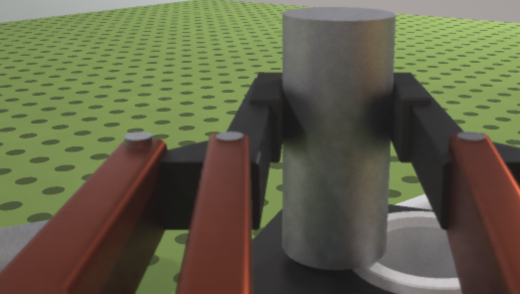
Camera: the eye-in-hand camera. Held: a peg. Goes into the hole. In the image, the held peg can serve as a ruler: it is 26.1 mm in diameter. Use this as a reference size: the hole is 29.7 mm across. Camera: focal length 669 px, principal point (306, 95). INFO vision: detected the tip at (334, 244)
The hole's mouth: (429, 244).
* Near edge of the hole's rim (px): (433, 273)
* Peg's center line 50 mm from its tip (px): (338, 47)
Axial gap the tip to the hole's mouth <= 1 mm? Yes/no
Yes
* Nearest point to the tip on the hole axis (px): (429, 243)
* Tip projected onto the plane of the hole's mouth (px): (334, 245)
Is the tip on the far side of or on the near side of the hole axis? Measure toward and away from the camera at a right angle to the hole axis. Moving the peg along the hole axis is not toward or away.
Near side
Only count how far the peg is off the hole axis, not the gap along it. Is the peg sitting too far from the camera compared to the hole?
No
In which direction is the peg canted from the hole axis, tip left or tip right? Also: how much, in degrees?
Left, 0.5°
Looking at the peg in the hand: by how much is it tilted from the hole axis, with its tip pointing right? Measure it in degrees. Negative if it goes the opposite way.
-0.5
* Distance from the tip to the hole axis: 0.0240 m
